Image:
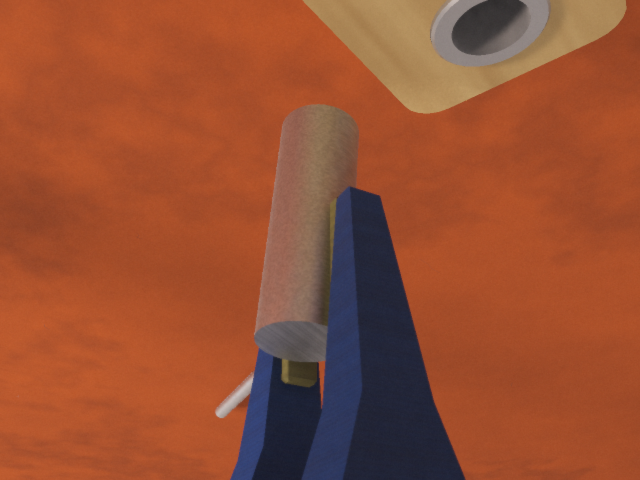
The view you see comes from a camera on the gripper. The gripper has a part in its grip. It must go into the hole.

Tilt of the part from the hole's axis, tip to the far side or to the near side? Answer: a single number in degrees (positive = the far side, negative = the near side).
+9
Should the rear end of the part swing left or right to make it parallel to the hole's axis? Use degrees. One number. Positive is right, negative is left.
+9
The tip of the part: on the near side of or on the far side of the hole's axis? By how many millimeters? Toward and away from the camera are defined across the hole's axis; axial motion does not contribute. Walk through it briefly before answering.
Tip at (320, 131), hole at (490, 27)
Gap along the axis ≈ 10.1 mm
Pushed straight in, it lands at (312, 76)
Its miss has a component of 2.2 px to the far side
Scale that way ≈ 4.58 px/mm
Offset = 2.2 / 4.58 = 0.5 mm
Answer: far side, 0.5 mm
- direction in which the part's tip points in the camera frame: [0.07, -0.84, 0.55]
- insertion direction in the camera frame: [-0.12, -0.89, 0.44]
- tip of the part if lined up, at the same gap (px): (507, 83)
